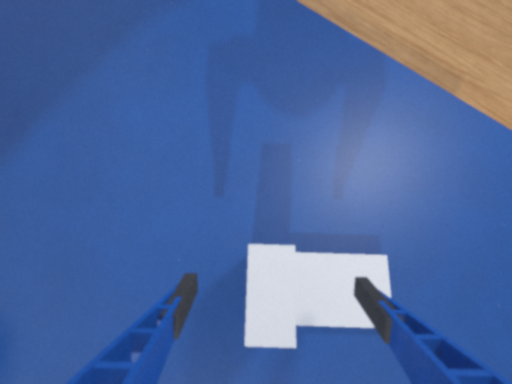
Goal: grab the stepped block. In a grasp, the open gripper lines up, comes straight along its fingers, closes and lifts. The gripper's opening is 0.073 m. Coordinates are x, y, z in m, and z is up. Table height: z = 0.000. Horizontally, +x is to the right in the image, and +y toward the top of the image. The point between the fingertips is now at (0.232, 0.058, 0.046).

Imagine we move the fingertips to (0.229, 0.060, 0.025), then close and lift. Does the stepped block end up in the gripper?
Yes
